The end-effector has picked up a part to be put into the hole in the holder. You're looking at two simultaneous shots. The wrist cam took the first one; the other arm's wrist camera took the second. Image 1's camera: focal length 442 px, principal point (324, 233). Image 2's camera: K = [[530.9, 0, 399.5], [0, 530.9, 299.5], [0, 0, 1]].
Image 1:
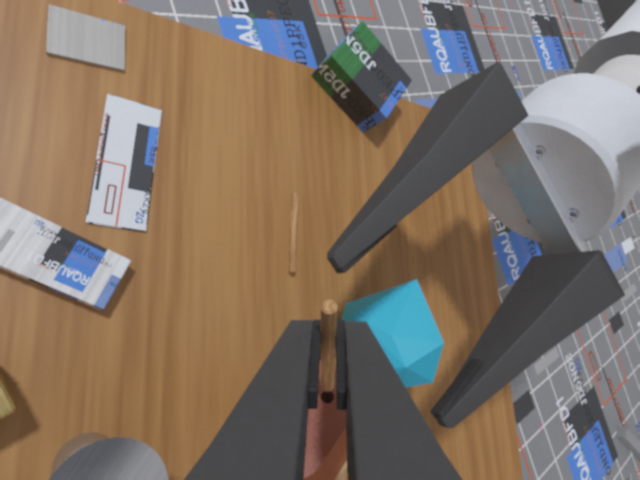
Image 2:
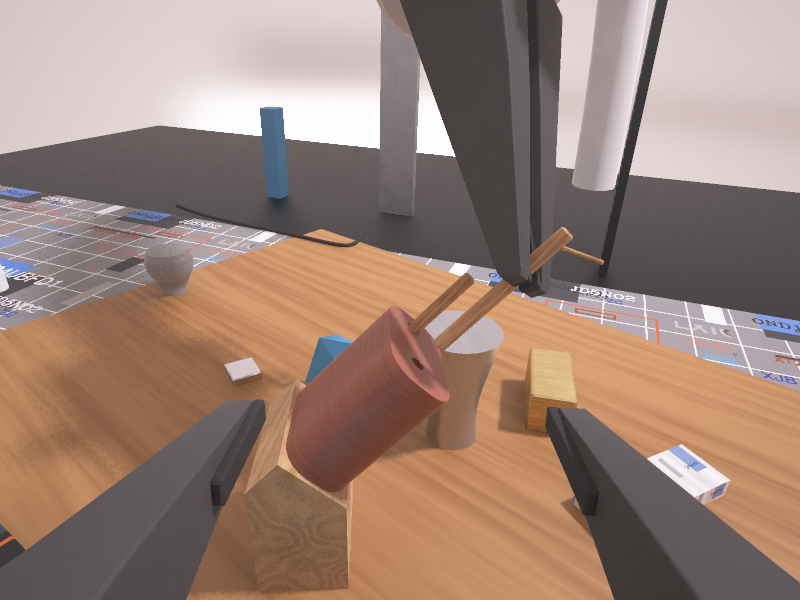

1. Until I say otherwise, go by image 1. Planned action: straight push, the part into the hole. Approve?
Yes. It's lined up and straight, so slide it straight in.
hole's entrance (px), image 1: (327, 396)
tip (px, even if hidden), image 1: (327, 386)
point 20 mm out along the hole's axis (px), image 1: (327, 369)
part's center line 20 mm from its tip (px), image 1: (328, 356)
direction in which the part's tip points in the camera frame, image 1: [0.00, 0.68, 0.73]
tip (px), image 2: (438, 346)
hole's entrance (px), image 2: (418, 363)
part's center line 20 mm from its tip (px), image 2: (491, 299)
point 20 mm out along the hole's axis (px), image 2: (469, 317)
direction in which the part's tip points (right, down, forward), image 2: [-0.69, 0.65, 0.30]
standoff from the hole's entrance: 8.0 mm
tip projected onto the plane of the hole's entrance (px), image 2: (418, 363)
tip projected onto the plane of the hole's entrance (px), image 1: (327, 396)
